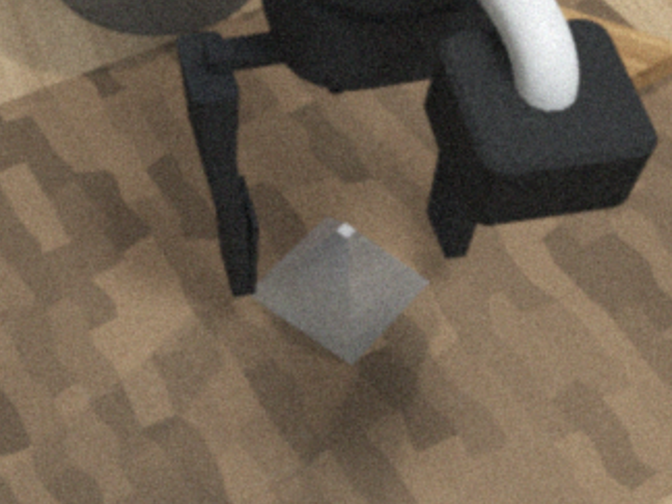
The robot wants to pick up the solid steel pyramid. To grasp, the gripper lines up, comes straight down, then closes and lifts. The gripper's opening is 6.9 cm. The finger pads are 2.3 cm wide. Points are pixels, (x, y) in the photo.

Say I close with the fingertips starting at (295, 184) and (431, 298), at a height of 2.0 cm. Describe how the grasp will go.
It slips out of the fingers as they lift.
